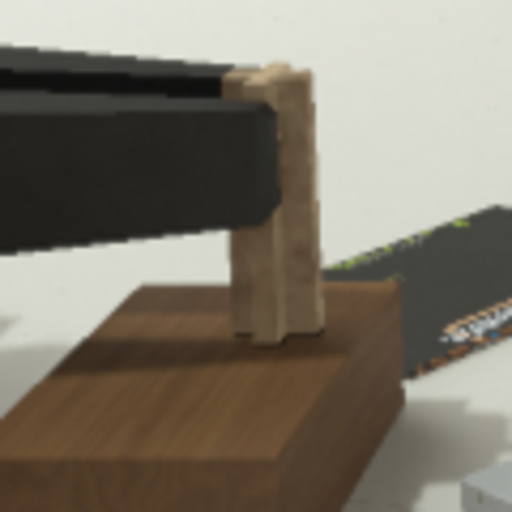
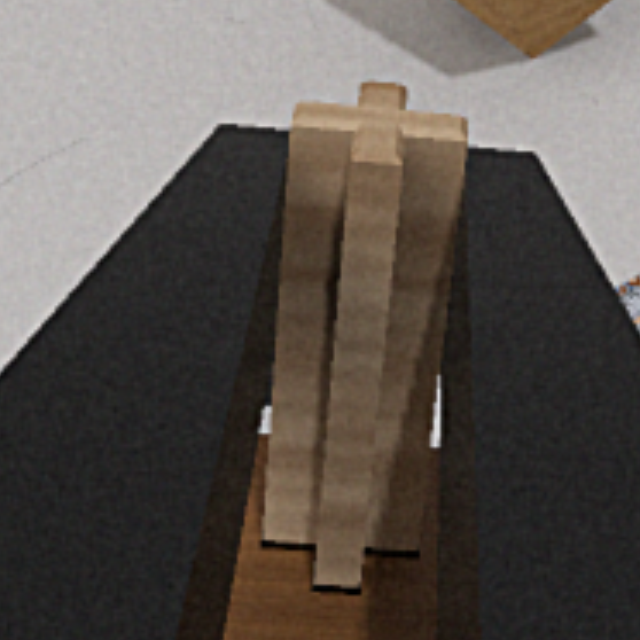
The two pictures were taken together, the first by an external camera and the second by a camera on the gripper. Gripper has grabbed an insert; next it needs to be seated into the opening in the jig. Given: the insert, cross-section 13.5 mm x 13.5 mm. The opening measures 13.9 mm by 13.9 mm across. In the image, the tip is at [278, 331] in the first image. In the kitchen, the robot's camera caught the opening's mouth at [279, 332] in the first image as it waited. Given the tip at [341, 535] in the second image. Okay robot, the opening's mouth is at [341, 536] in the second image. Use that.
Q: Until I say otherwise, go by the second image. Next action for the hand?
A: It's lined up and straight, so slide it straight in.
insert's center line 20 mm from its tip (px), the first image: [273, 206]
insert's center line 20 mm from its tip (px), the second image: [359, 345]
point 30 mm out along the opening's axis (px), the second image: [369, 243]
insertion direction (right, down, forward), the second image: [-0.12, 0.91, 0.40]
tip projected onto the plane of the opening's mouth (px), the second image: [341, 537]
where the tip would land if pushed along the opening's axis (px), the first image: [278, 332]
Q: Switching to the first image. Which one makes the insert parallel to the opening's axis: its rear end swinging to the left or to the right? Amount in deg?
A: 0 degrees
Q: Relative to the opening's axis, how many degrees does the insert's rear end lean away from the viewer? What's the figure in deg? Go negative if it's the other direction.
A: 0
